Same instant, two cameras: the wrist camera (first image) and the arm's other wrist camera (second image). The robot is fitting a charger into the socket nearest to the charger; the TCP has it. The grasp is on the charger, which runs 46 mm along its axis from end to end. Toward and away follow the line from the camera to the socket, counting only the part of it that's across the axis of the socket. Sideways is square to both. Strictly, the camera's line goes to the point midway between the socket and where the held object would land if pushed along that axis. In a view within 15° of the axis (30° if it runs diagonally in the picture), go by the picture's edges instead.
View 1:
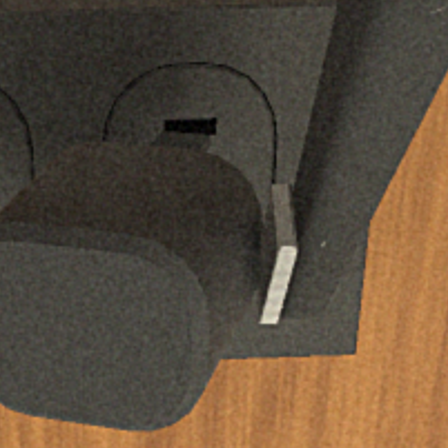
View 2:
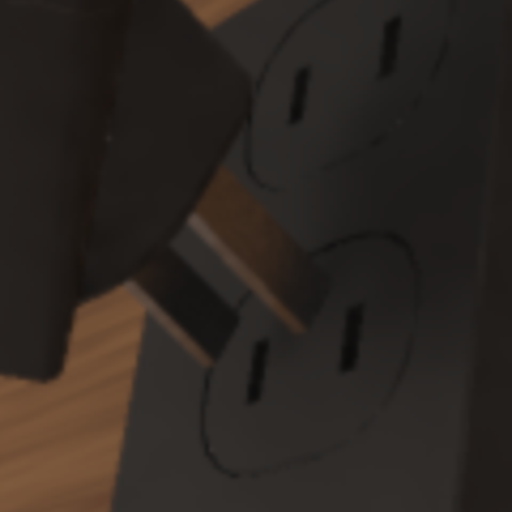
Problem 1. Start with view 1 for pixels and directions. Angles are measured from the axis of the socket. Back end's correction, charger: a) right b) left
a

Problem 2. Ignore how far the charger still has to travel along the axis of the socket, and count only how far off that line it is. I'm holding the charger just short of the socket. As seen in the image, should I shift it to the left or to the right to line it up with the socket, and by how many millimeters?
To the right, 0.9 mm
